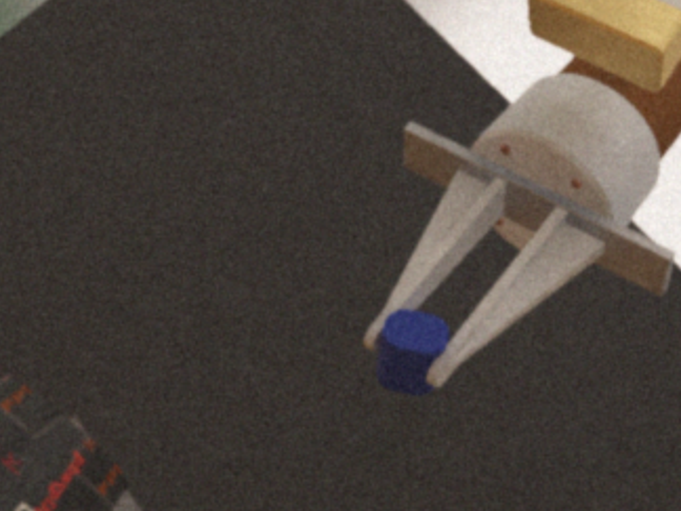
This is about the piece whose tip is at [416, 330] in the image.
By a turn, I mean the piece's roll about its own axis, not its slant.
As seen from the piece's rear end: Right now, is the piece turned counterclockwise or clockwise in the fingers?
clockwise
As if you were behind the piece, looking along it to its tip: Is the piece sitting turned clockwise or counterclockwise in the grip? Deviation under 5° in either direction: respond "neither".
clockwise
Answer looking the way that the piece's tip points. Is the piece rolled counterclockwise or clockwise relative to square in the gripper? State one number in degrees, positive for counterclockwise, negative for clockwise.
-22
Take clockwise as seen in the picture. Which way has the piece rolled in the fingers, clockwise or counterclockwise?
counterclockwise
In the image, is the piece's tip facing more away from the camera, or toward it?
toward
